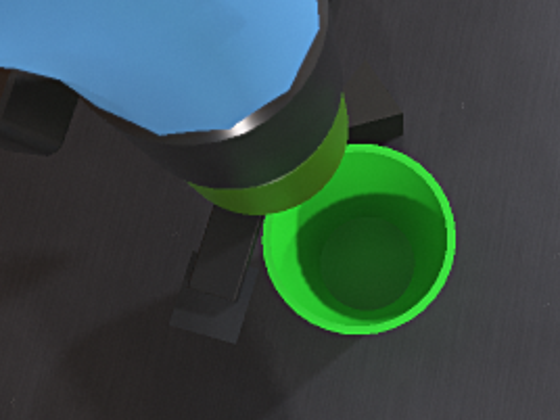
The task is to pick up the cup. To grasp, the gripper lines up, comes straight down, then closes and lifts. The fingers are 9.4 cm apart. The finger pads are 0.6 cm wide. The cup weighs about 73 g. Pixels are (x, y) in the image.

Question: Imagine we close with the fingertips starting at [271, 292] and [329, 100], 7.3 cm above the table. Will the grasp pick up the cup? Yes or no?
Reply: No
